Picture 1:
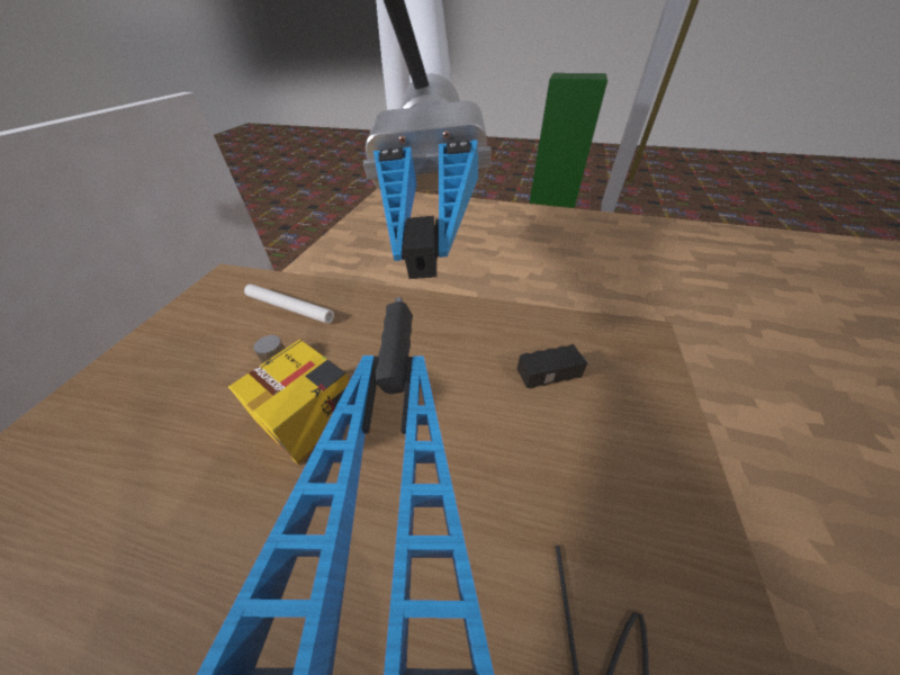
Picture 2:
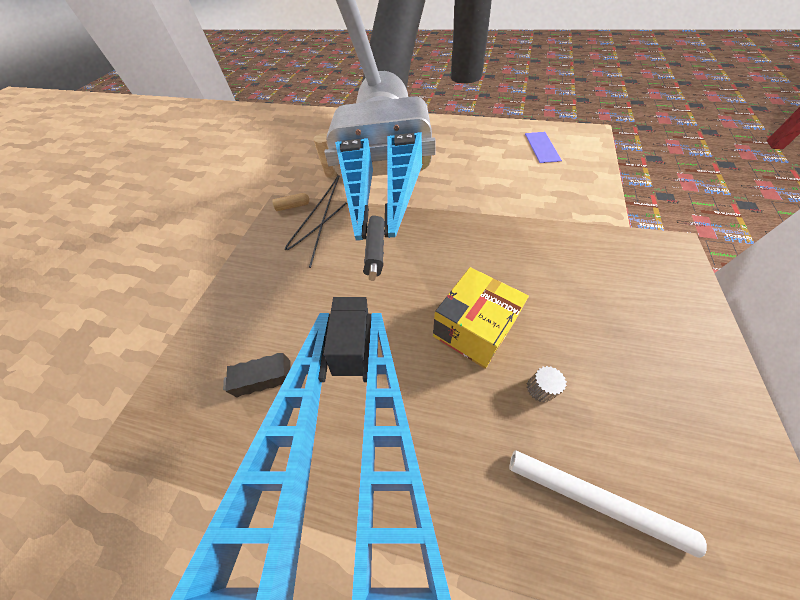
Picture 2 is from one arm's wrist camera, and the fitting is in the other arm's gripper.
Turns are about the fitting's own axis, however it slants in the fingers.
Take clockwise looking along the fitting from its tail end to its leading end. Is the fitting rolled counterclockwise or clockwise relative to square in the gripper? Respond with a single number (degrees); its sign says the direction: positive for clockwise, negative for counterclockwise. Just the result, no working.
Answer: -19.3

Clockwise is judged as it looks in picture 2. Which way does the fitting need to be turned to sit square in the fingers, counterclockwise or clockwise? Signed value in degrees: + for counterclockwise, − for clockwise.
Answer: 19.3
